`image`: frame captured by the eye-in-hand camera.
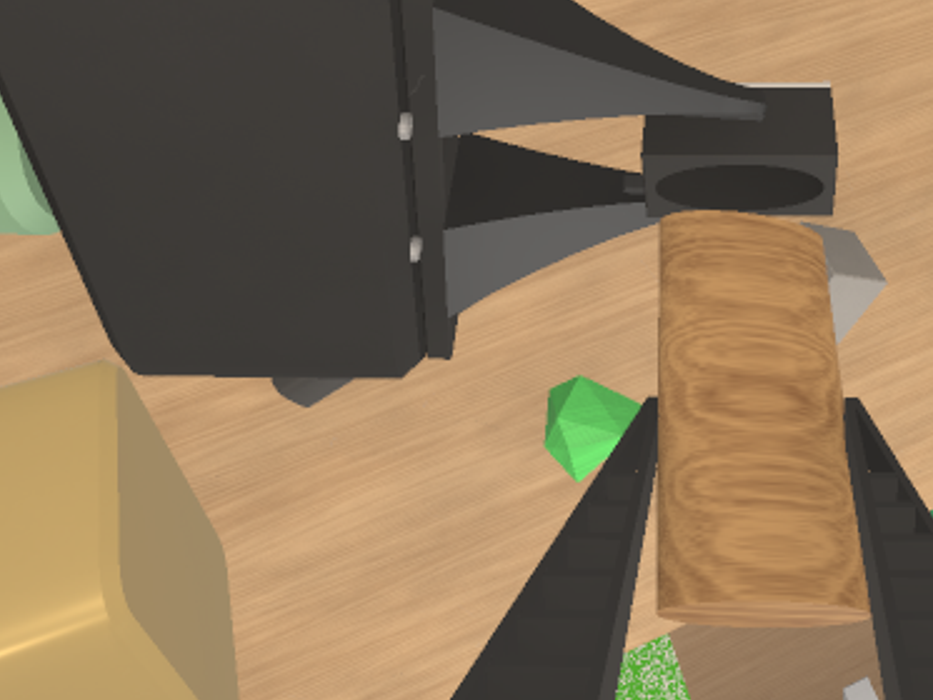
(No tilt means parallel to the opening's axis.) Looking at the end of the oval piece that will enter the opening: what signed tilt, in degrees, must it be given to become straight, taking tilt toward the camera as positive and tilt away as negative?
-4°
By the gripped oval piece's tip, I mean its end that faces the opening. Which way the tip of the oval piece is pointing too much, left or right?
It points too much to the left.
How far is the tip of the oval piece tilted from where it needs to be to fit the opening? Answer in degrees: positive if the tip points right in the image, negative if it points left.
-3°
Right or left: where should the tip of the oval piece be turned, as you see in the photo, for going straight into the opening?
right
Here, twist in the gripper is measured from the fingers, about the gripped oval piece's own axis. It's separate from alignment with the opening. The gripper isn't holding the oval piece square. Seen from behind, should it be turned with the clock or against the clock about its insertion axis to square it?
It should be turned against the clock.
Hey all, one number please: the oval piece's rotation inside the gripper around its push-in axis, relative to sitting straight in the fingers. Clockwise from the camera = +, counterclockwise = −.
17°
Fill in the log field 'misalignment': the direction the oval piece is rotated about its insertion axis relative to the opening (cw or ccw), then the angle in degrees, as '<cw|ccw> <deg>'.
cw 16
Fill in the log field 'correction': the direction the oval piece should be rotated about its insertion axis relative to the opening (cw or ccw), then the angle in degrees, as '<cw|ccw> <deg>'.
ccw 16
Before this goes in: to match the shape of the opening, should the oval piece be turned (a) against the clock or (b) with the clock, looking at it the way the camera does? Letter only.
a
